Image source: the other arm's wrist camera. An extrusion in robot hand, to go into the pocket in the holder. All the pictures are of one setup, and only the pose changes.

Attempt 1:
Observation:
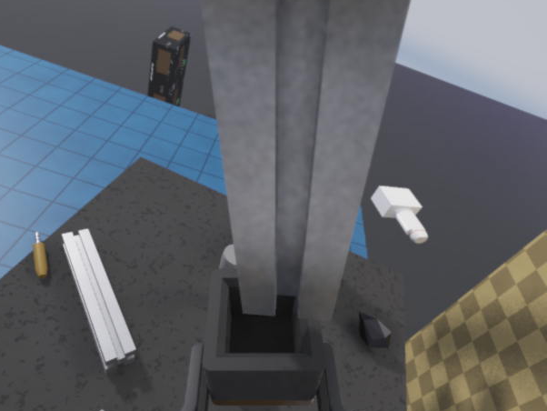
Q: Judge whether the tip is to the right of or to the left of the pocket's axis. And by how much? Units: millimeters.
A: right, 6 mm

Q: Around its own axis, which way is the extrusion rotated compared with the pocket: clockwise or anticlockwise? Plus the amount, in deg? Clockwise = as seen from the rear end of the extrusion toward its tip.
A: clockwise, 7 degrees

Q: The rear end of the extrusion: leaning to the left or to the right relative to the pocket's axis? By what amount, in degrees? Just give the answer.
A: left, 2 degrees

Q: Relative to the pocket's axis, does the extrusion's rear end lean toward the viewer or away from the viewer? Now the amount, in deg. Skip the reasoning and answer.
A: toward, 3 degrees

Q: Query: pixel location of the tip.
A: [288, 279]

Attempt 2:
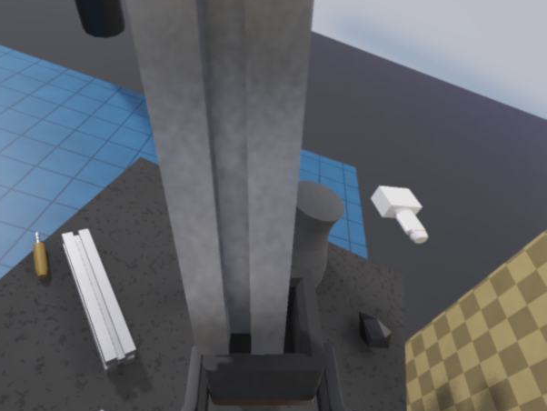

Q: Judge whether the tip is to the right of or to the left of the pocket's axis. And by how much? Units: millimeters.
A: left, 6 mm

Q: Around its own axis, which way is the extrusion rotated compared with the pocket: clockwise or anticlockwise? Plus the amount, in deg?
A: 0 degrees

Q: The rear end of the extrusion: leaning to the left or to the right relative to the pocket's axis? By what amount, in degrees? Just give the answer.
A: 0 degrees

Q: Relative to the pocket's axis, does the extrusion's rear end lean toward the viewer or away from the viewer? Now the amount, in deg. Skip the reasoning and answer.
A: away, 5 degrees

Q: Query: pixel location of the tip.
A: [241, 317]

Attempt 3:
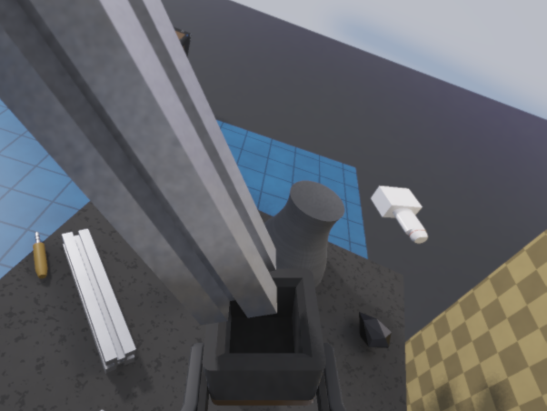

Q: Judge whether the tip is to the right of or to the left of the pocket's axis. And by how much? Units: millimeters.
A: left, 6 mm

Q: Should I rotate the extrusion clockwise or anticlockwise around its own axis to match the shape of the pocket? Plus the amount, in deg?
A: anticlockwise, 1 degree

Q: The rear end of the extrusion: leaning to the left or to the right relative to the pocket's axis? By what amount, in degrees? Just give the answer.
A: left, 19 degrees

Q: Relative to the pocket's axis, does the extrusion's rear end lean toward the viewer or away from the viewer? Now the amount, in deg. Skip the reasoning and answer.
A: away, 1 degree

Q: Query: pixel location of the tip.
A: [240, 285]

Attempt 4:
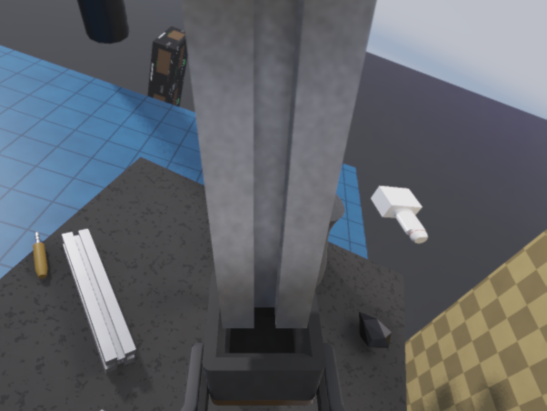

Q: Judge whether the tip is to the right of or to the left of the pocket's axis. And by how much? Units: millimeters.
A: 0 mm

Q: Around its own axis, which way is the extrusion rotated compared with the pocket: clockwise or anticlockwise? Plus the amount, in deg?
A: 0 degrees

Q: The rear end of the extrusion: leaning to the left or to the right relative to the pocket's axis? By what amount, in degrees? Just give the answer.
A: 0 degrees

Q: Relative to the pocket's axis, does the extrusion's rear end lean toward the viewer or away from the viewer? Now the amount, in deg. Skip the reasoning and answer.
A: 0 degrees

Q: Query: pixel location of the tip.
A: [263, 292]

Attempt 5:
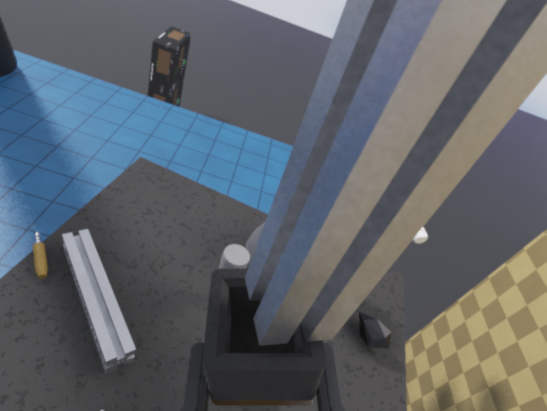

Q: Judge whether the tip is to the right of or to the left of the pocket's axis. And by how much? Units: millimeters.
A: right, 6 mm

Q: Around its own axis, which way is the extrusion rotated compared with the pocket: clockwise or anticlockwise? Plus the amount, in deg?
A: anticlockwise, 11 degrees

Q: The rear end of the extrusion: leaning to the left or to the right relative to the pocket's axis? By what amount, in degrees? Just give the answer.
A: right, 13 degrees

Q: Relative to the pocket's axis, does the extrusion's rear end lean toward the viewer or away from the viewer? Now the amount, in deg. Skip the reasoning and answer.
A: away, 2 degrees

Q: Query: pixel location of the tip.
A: [286, 307]

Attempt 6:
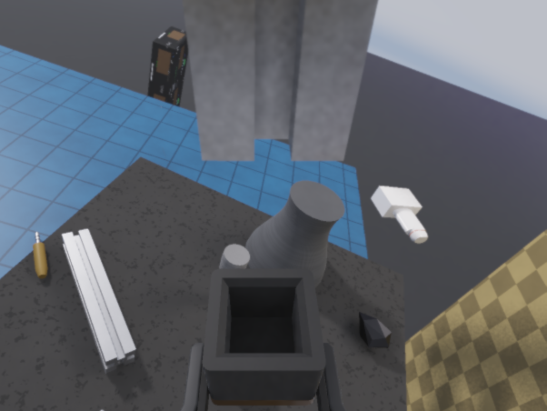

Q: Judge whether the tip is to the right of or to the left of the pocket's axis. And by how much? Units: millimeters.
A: 0 mm

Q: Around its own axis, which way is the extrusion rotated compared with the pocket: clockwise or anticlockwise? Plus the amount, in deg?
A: 0 degrees

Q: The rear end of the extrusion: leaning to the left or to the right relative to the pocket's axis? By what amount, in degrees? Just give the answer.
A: 0 degrees

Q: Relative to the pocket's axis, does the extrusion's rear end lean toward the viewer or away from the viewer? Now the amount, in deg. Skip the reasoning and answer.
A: 0 degrees

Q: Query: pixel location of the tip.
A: [270, 124]
